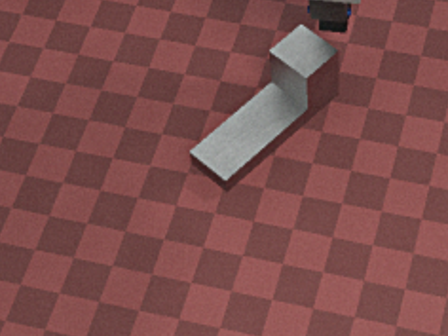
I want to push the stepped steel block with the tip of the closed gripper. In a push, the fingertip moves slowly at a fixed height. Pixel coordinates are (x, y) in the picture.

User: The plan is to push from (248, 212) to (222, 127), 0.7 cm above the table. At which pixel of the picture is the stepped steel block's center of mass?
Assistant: (281, 100)

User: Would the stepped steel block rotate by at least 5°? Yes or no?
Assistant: Yes
